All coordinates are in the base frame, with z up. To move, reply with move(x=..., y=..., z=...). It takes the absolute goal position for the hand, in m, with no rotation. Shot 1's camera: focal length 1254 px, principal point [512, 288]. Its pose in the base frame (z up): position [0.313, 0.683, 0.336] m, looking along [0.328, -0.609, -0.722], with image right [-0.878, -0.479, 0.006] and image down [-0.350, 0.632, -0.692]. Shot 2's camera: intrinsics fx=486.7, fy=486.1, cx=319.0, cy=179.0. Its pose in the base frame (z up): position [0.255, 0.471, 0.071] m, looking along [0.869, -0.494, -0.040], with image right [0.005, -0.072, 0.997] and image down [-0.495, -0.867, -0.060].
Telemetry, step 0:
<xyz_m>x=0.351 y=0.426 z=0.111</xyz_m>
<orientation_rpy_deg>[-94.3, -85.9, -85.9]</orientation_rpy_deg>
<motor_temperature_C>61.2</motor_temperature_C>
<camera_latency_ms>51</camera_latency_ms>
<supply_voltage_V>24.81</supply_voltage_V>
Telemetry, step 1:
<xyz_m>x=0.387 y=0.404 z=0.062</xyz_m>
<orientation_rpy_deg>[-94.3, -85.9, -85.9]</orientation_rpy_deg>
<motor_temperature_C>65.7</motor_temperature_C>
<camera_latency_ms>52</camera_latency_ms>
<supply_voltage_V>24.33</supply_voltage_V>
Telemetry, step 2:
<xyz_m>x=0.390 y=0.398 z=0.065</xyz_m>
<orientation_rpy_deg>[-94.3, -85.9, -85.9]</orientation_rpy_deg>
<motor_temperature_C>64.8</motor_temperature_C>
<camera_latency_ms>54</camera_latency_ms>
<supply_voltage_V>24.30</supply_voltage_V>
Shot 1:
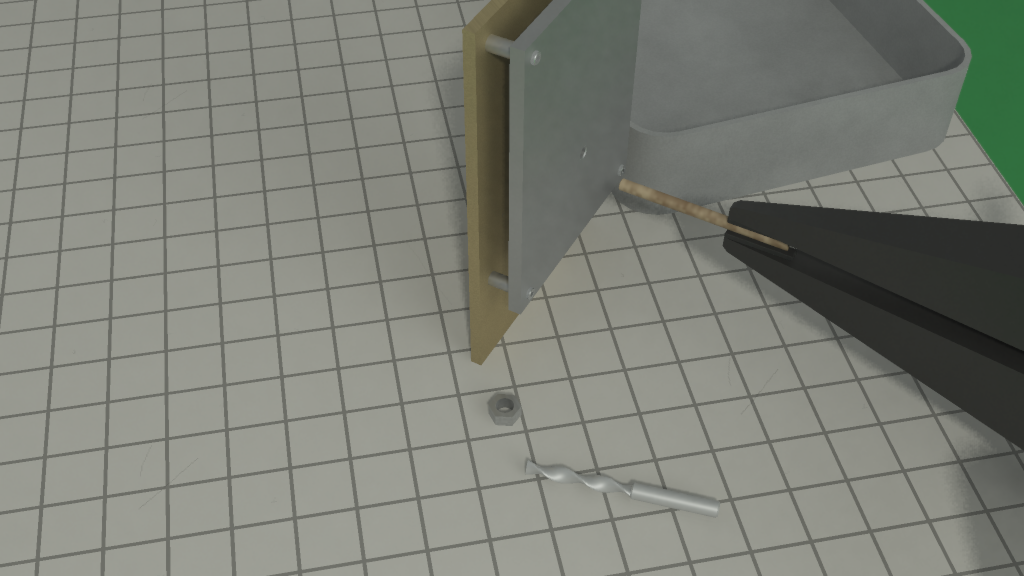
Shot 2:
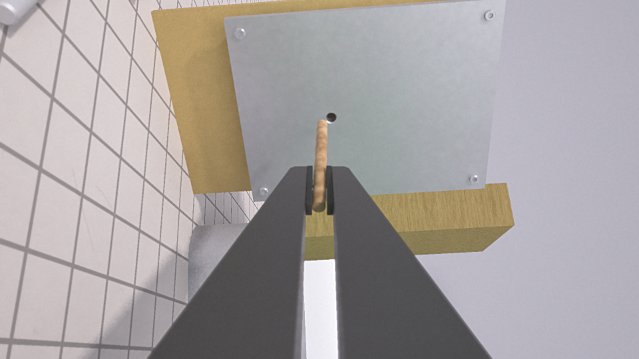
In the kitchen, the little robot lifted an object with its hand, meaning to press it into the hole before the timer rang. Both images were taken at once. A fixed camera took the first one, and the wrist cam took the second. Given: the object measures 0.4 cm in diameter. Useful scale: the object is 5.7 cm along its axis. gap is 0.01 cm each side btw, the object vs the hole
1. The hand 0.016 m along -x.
move(x=0.374, y=0.398, z=0.065)
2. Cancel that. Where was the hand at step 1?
x=0.387 y=0.404 z=0.062
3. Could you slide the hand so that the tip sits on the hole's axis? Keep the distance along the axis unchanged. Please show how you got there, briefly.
Now at x=0.390 y=0.398 z=0.065
Move by x=0.000 y=-0.004 z=0.004
x: 0.390 + 0.000 = 0.390
y: 0.398 - 0.004 = 0.394
z: 0.065 + 0.004 = 0.069
Answer: move(x=0.390, y=0.394, z=0.069)
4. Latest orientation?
[-94.3, -85.9, -85.9]
